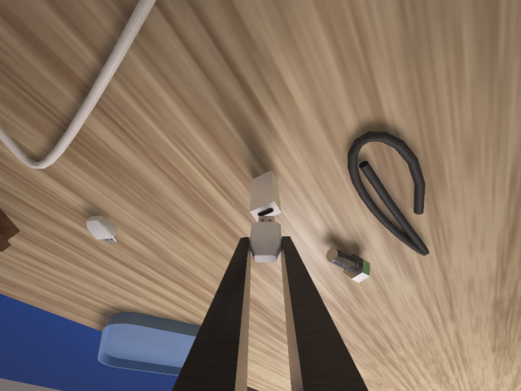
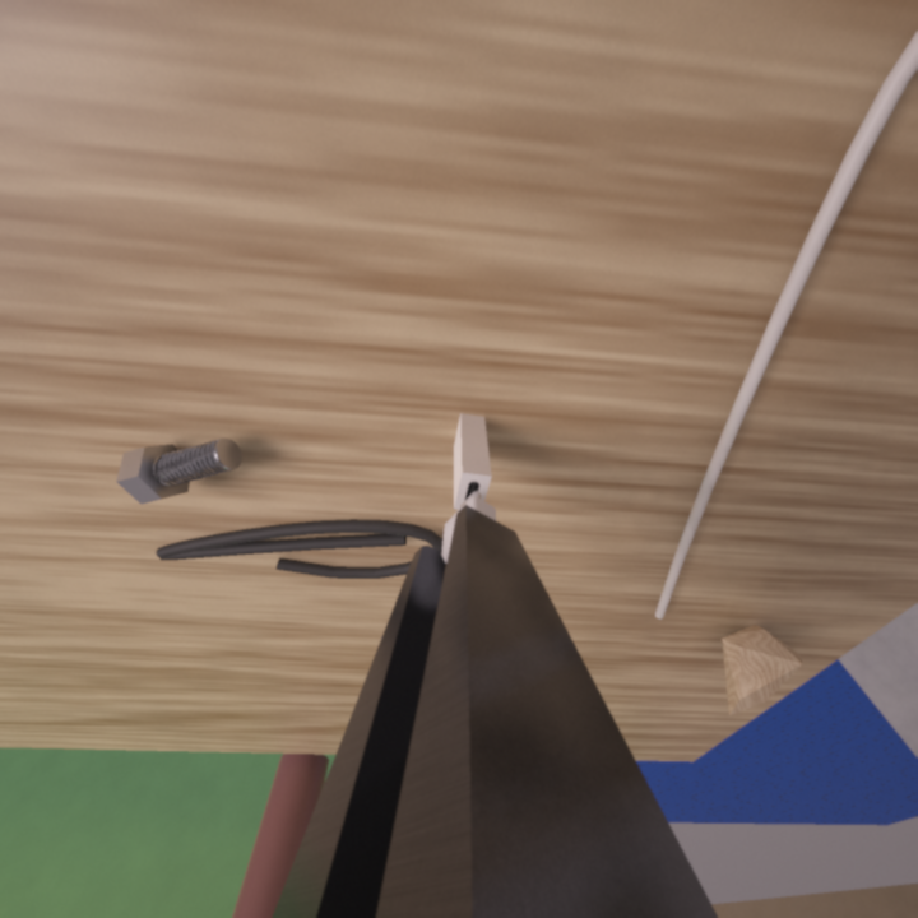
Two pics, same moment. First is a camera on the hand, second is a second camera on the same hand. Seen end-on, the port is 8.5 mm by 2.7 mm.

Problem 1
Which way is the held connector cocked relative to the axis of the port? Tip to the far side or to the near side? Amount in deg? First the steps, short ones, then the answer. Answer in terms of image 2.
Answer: Tip at (470, 500)
10 mm back along its center line: (469, 524)
If it were straight, that would be at (471, 527)
The difference has a component of 2.5 px to the near side
At about 2.64 px/mm, that's 2.5 / 2.64 = 0.9 mm
Its back end leans asin(0.9 / 10) = 5° that way, so its tip points to the far side
So: Far side, 5°
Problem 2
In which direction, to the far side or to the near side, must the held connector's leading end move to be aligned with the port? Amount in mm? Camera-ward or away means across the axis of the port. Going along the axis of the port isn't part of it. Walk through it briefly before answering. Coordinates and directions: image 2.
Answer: Image 2: tip at (470, 500), port at (472, 493)
Image 1: tip at (266, 217), port at (265, 212)
Let g be the gap along the axis, d the offset away from image 2's camera, and s the offset to the right in image 2
s ≈ -0.6 mm
In image 2 it looks 2.2 mm out along the axis: 0.67 g + 0.74 d = 2.2
In image 1 it looks 2.4 mm out along the axis: 0.64 g - 0.49 d - 0.59 s = 2.4
Solving: g = 3.2 mm, d = 0.0 mm
So: 0.0 mm
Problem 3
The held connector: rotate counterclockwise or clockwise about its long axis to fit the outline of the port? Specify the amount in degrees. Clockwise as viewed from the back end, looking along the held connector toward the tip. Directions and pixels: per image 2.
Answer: Counterclockwise, 27°
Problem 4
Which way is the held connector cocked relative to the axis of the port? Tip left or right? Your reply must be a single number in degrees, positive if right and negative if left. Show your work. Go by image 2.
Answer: Tip at (470, 500)
10 mm back along its center line: (469, 524)
If it were straight, that would be at (471, 527)
The difference has a component of 1.6 px left
At about 3.8 px/mm, that's 1.6 / 3.8 = 0.4 mm
Its back end leans asin(0.4 / 10) = 2° that way, so its tip points right
So: 2
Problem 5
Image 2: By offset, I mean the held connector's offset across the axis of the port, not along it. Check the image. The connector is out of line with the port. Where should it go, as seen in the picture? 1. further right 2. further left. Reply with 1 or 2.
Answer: 1
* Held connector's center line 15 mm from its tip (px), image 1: (265, 241)
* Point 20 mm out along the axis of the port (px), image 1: (266, 241)
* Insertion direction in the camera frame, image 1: [-0.01, -0.59, 0.81]
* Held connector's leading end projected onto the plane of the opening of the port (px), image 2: (469, 493)
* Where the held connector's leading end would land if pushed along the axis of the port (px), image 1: (266, 213)
